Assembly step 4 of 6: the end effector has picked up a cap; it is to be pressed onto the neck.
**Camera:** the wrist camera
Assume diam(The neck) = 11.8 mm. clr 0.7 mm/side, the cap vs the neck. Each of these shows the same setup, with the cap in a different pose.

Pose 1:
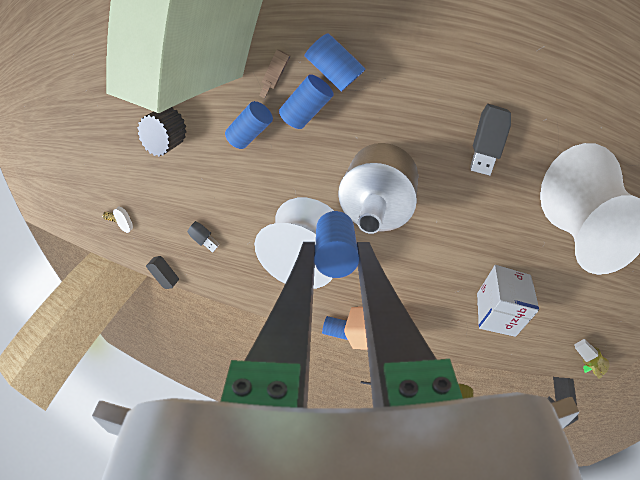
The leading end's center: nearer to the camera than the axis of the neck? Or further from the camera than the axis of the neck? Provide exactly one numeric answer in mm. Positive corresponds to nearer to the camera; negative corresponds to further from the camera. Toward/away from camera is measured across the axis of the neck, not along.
-4.6
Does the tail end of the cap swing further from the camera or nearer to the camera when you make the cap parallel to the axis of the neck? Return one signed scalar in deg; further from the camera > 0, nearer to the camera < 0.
13
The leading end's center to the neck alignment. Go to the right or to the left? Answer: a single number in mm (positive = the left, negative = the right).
-14.3
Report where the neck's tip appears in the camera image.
(369, 223)
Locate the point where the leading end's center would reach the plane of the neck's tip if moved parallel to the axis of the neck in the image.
(338, 220)
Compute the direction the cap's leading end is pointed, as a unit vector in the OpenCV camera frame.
[0.02, -0.51, 0.86]

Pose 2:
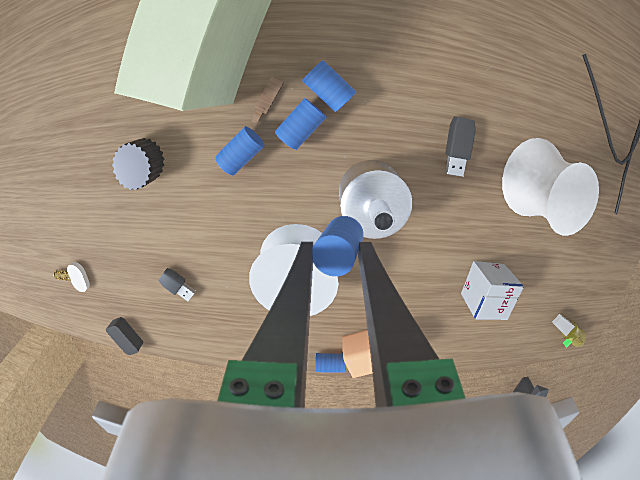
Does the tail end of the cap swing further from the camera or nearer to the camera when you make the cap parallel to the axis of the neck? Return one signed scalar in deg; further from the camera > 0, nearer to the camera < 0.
9
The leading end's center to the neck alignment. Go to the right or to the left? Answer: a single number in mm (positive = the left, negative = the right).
-19.7
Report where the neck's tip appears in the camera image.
(383, 221)
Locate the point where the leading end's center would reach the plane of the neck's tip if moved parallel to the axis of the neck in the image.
(343, 223)
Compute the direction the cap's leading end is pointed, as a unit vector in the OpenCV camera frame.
[0.25, -0.35, 0.90]

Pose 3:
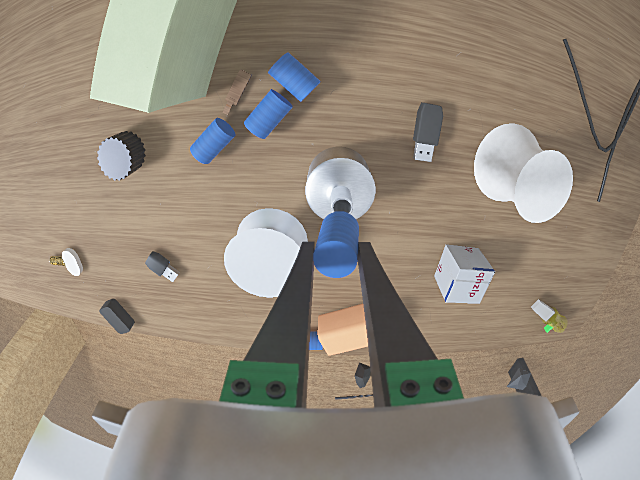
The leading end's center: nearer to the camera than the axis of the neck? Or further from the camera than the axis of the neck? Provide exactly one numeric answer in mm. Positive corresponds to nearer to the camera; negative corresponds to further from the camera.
0.3
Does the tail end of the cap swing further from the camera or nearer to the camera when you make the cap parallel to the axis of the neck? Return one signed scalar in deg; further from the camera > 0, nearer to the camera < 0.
1
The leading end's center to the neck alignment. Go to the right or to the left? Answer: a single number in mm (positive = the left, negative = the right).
-1.9
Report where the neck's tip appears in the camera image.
(342, 207)
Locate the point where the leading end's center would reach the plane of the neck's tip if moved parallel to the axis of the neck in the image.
(338, 207)
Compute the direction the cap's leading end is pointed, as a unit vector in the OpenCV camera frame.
[0.14, -0.50, 0.85]

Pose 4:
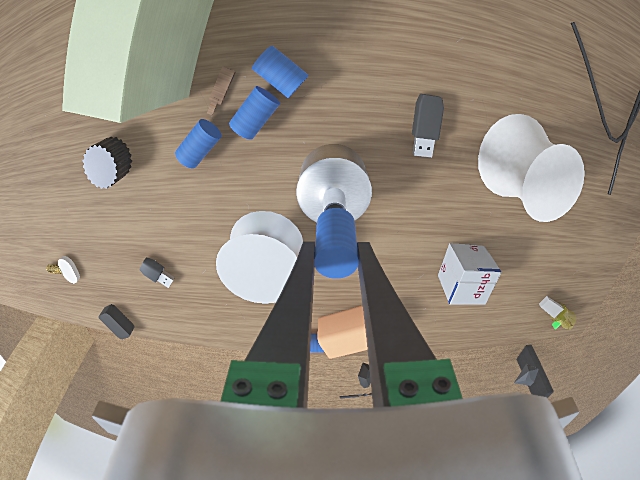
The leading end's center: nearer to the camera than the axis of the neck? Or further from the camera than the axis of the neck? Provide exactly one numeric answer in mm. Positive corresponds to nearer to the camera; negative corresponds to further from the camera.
0.2
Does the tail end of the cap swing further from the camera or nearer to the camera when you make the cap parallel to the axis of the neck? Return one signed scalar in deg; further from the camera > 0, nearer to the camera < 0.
-6
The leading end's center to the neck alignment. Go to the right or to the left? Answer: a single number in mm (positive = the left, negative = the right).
0.2
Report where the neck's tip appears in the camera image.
(334, 212)
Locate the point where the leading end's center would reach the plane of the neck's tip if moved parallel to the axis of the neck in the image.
(335, 212)
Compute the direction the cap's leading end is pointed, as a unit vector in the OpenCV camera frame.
[0.03, -0.62, 0.78]

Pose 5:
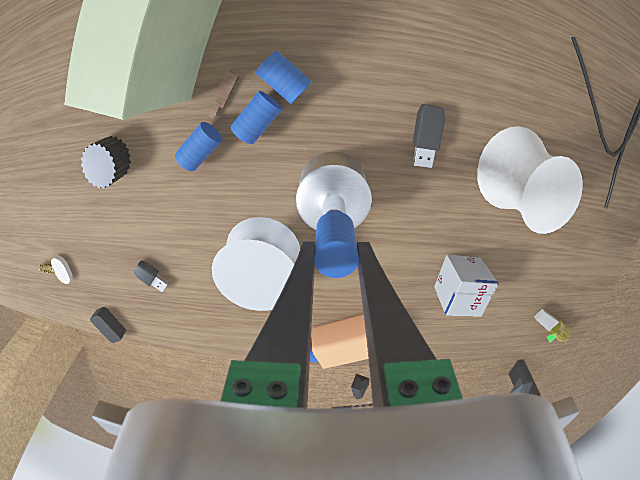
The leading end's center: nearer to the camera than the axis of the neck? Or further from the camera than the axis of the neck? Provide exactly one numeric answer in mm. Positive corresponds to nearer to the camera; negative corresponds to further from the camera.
0.0
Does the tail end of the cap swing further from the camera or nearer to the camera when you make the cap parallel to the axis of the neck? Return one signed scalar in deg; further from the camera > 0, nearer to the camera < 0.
0
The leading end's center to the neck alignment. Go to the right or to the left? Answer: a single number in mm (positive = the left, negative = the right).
0.0
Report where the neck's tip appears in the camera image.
(334, 219)
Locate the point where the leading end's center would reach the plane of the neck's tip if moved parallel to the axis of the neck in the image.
(334, 219)
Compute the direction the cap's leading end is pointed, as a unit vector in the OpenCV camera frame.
[0.02, -0.51, 0.86]

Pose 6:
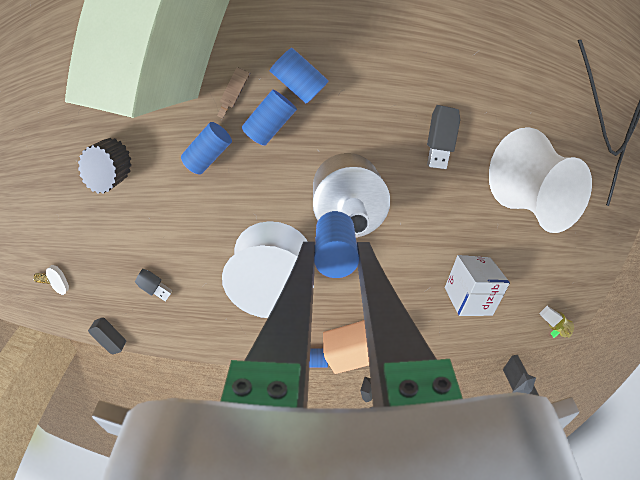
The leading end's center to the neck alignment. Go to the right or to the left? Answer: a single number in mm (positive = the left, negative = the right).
-10.7
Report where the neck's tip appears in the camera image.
(357, 223)
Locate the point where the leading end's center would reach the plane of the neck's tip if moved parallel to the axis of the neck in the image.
(334, 225)
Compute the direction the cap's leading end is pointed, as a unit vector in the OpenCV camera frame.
[0.02, -0.51, 0.86]

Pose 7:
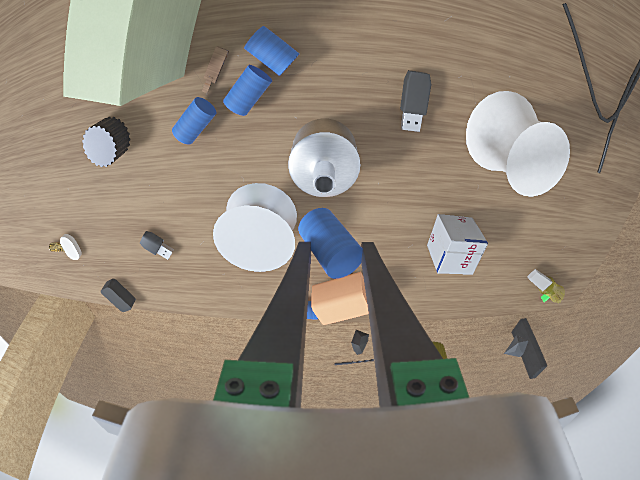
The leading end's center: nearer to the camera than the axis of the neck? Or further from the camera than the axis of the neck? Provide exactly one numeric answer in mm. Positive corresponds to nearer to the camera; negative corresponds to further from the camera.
-5.0
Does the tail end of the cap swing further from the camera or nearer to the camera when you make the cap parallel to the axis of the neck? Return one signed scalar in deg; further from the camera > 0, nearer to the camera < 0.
-5
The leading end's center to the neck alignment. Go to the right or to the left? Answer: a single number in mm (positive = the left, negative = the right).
-3.5
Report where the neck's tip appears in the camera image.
(324, 184)
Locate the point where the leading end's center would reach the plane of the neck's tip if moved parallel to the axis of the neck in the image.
(317, 192)
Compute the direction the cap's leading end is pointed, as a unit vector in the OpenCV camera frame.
[-0.45, -0.61, 0.65]

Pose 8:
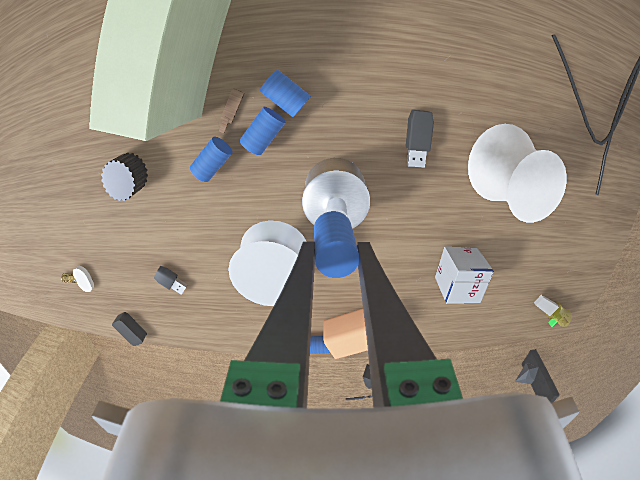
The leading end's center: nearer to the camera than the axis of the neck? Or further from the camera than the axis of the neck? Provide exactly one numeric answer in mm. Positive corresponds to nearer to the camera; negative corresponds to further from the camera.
8.9
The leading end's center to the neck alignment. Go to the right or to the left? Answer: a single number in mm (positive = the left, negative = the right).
-2.6
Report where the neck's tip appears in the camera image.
(337, 219)
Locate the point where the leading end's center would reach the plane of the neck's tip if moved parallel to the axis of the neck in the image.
(331, 205)
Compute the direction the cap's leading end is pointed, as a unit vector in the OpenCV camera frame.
[-0.03, -0.51, 0.86]
